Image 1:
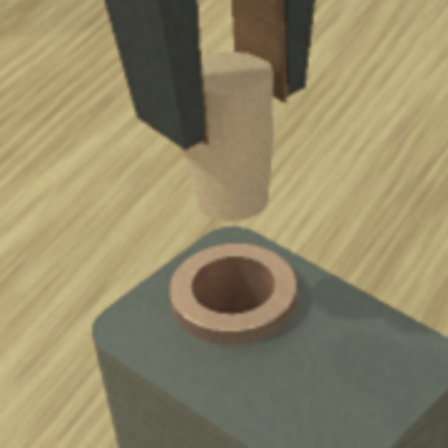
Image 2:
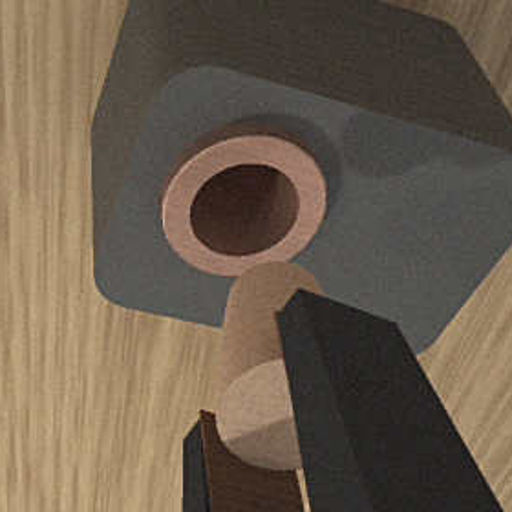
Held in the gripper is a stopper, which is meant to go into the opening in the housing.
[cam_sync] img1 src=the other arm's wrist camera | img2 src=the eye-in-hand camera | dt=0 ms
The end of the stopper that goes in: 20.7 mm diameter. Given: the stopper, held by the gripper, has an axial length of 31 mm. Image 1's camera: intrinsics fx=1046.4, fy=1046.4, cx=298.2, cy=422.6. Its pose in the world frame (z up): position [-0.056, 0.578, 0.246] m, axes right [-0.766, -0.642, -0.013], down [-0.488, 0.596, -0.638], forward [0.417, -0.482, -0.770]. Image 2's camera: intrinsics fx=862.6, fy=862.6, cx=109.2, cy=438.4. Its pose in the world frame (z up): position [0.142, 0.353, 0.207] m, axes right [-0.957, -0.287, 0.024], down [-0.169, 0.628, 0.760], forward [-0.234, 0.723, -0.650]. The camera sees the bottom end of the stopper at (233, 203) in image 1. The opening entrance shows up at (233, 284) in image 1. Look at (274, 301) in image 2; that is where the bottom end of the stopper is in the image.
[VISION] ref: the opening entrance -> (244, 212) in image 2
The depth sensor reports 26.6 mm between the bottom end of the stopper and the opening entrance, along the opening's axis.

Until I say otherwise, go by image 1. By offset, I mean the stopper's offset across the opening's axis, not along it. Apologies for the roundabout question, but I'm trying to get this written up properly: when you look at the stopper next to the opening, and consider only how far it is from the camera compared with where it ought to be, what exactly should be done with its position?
Move it farther from the camera

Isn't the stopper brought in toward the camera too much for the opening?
Yes

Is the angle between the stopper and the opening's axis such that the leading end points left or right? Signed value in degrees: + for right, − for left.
1

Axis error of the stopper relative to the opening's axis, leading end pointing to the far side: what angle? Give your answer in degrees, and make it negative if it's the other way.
-9

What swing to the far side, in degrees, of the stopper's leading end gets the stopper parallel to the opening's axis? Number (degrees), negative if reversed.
9
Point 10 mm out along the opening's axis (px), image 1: (230, 254)
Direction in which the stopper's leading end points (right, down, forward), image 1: [0.04, 0.75, 0.66]
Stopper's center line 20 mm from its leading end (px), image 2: (283, 370)
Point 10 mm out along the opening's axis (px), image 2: (251, 243)
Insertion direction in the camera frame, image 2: [-0.02, -0.76, 0.65]
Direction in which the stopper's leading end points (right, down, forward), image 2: [0.07, -0.67, 0.74]
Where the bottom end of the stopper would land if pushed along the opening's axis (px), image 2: (254, 212)
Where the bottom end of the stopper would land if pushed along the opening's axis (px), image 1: (239, 287)
